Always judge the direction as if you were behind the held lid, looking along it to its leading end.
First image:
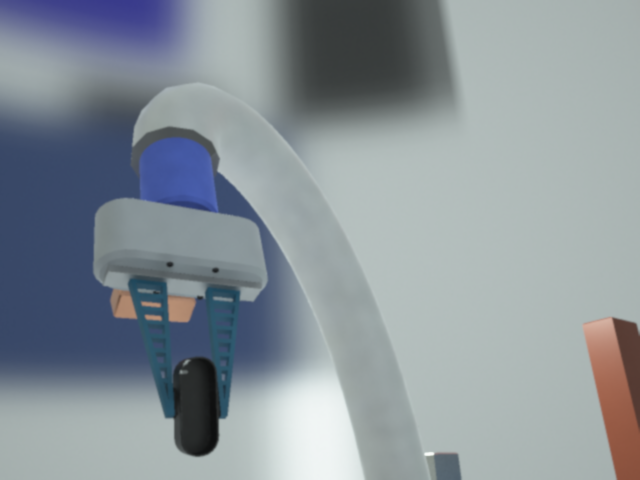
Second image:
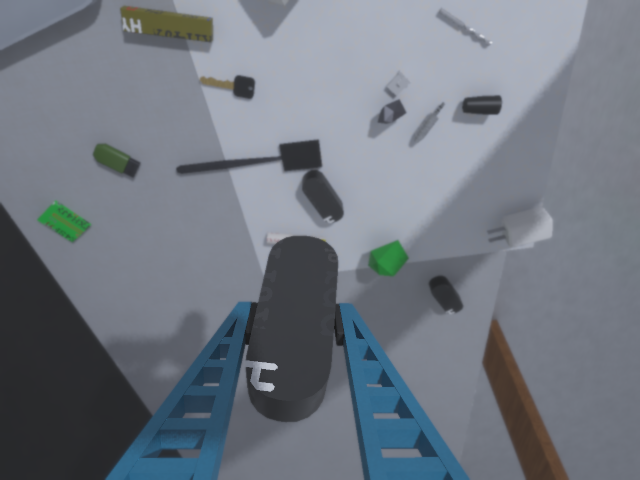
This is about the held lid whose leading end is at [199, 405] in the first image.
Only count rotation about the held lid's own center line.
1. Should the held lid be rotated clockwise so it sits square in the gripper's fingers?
no

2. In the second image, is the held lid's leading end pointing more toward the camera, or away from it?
away
